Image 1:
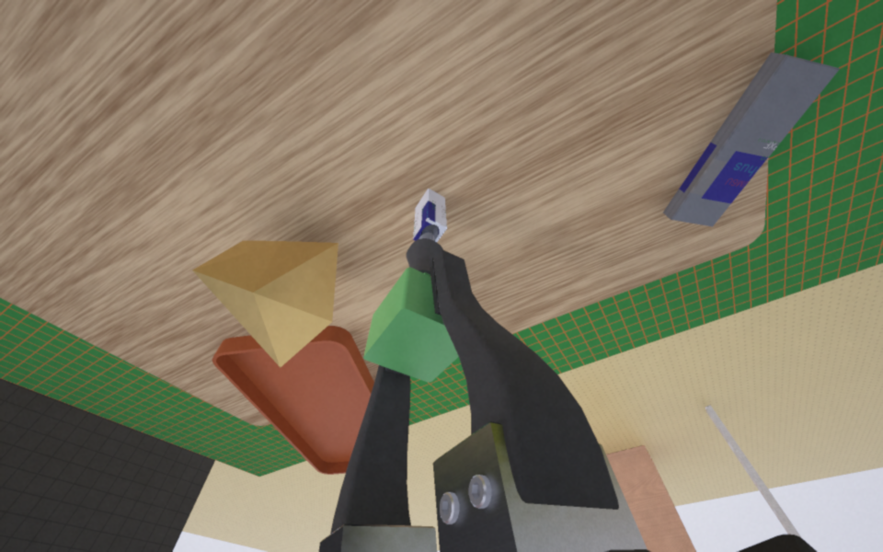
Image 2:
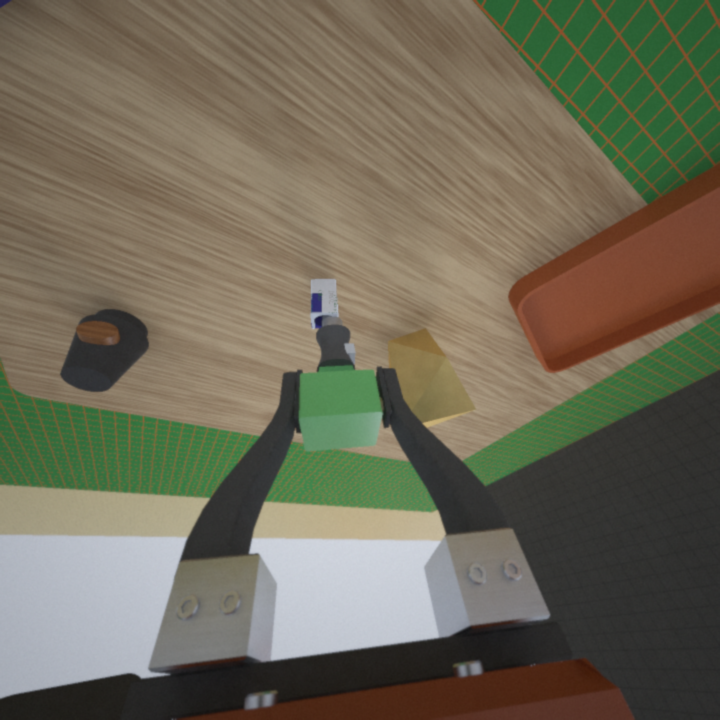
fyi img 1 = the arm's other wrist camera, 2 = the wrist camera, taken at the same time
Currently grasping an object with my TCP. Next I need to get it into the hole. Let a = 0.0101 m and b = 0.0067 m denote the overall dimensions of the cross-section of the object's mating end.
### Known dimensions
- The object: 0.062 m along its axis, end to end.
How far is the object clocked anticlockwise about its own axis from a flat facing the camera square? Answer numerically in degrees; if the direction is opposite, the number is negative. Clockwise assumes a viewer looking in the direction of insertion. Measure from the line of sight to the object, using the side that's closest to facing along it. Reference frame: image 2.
-2.6
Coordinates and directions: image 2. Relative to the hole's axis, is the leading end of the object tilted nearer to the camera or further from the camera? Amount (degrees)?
1.3° nearer
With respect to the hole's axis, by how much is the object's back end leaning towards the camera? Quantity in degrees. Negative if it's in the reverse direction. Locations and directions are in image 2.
-1.3
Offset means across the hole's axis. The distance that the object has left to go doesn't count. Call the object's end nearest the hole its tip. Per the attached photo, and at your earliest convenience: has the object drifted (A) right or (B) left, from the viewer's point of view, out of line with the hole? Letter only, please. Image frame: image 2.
A
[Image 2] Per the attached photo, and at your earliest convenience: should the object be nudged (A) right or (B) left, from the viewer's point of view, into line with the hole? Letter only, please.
B
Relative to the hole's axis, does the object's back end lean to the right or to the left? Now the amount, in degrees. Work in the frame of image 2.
1.1° right
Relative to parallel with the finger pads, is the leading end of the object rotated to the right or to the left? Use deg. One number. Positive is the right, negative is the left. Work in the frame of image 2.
-1.1
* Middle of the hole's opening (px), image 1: [429, 234]
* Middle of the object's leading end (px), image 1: [425, 240]
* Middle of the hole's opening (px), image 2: [324, 321]
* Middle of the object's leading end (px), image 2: [332, 321]
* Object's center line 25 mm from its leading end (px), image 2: [335, 358]
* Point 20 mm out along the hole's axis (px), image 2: [325, 349]
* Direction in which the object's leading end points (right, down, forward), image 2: [-0.11, -0.75, 0.65]
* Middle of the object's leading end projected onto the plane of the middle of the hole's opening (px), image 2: [332, 320]
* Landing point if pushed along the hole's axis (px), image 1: [425, 240]
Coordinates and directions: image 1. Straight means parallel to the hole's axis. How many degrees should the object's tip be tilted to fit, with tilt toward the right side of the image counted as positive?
-1.6°
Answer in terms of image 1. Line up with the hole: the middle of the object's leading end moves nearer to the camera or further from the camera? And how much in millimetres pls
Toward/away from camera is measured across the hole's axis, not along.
3.2 mm nearer
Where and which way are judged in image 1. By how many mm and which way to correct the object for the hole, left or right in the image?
1.7 mm right
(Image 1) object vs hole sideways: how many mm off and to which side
1.7 mm, left
